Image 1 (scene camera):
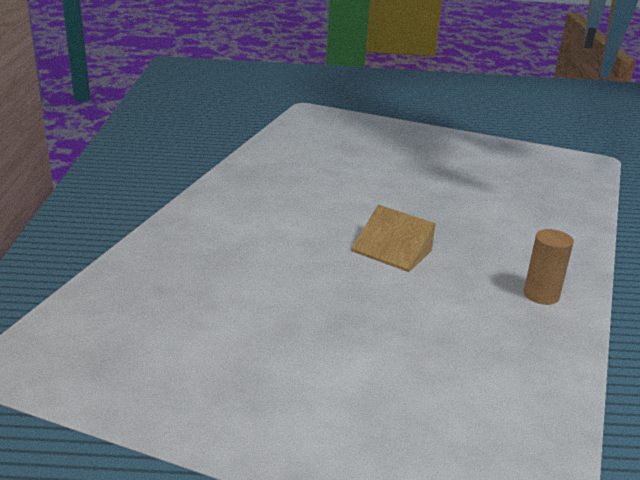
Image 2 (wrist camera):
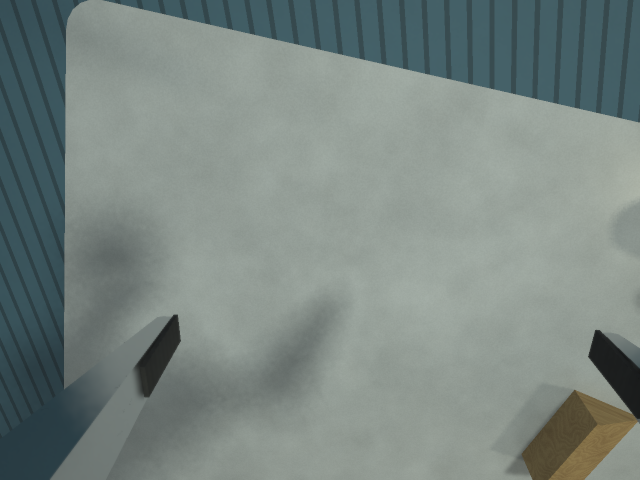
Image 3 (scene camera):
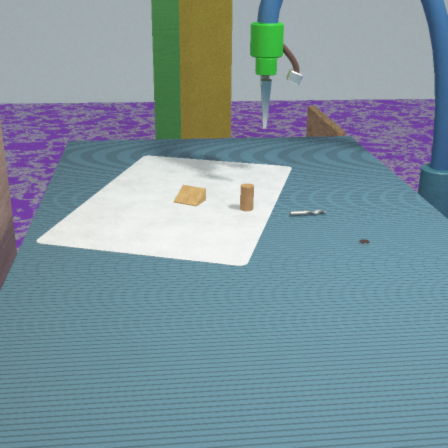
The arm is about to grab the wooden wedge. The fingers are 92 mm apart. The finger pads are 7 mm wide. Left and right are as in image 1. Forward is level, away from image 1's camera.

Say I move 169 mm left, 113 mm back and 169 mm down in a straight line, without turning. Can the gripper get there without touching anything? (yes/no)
no
